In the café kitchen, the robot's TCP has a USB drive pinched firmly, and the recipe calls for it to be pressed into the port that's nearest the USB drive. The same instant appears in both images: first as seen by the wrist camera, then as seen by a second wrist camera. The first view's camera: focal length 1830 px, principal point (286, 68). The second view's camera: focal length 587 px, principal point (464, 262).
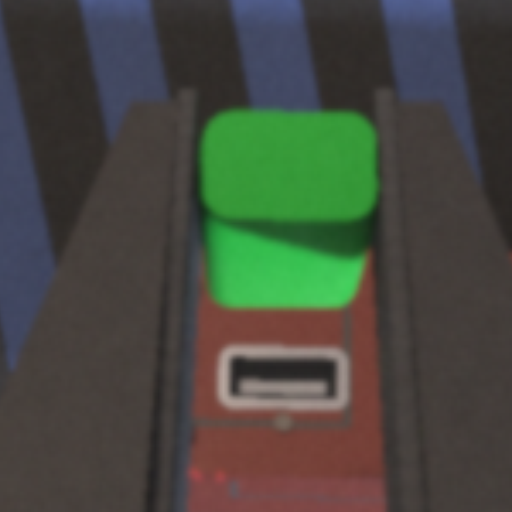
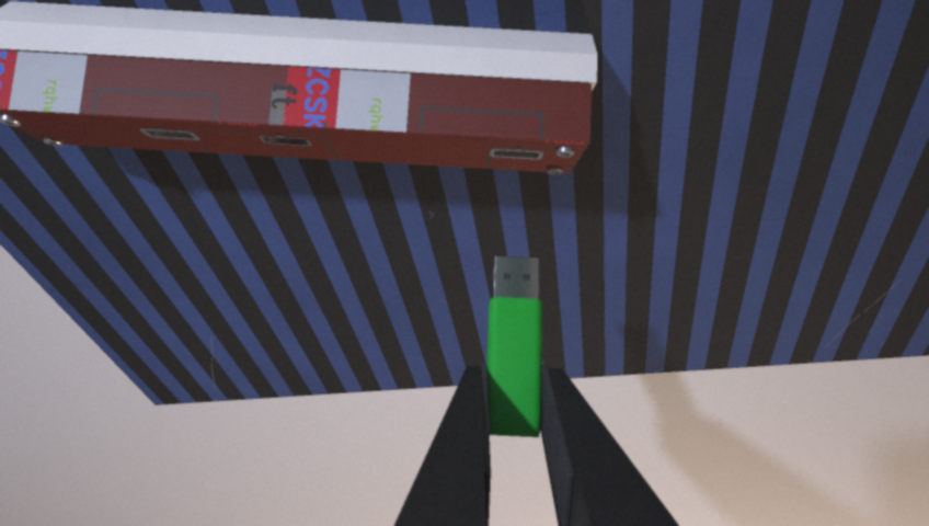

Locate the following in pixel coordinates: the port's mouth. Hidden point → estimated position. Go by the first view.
(283, 377)
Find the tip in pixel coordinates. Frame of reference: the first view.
(279, 285)
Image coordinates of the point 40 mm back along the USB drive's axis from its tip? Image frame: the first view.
(287, 187)
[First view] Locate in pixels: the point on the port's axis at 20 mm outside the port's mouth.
(289, 317)
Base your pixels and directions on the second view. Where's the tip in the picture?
(516, 259)
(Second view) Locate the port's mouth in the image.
(516, 154)
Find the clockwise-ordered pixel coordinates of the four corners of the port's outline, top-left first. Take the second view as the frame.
(494, 150), (539, 152), (537, 158), (493, 155)
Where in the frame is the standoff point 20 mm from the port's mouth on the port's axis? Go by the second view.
(513, 224)
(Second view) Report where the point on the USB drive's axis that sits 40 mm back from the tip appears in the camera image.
(513, 408)
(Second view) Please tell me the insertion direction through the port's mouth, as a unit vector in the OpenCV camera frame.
[0.06, -0.99, 0.13]
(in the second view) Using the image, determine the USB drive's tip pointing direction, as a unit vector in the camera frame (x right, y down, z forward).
[0.05, -0.96, 0.29]
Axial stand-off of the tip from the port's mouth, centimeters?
2.98 cm
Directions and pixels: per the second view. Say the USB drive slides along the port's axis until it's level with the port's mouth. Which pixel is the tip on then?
(521, 154)
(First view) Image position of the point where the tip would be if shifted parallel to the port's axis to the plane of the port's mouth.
(272, 378)
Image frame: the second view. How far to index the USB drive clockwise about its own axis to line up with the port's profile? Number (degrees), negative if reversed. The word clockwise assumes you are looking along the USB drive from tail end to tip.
0.6
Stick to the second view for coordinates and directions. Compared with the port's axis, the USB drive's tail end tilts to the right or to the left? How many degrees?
Right, 1.3 degrees
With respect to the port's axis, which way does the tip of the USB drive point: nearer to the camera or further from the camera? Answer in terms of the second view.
Further
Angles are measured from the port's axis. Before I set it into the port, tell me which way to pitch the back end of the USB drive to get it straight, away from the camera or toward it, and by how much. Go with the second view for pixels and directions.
Away from the camera by 9.7°
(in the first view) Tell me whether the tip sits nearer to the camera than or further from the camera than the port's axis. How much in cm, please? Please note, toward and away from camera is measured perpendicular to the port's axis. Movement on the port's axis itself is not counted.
Nearer, 0.03 cm
